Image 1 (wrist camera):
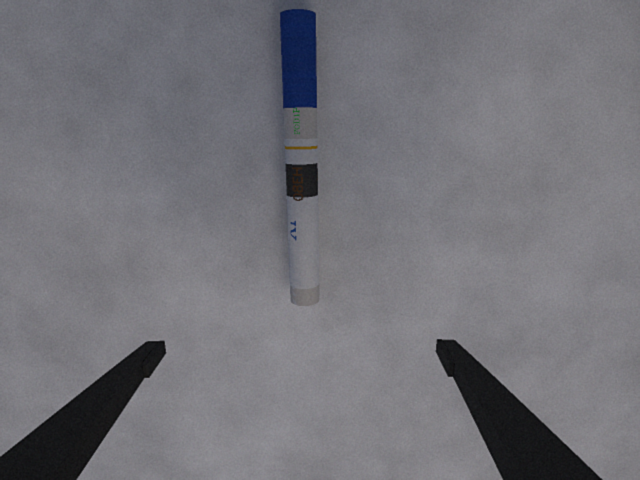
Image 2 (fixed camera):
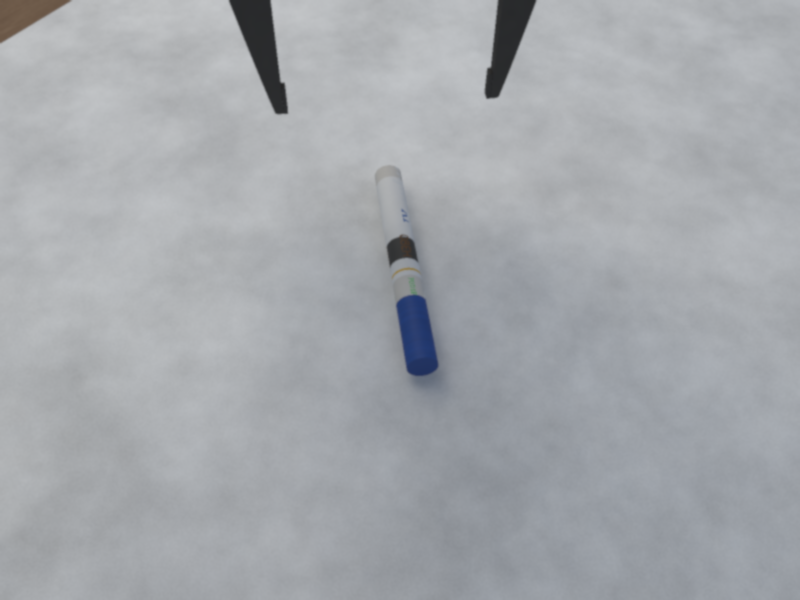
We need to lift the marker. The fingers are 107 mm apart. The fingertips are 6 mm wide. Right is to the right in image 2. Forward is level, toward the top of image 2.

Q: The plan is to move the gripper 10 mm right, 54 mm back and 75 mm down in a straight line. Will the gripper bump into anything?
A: Yes
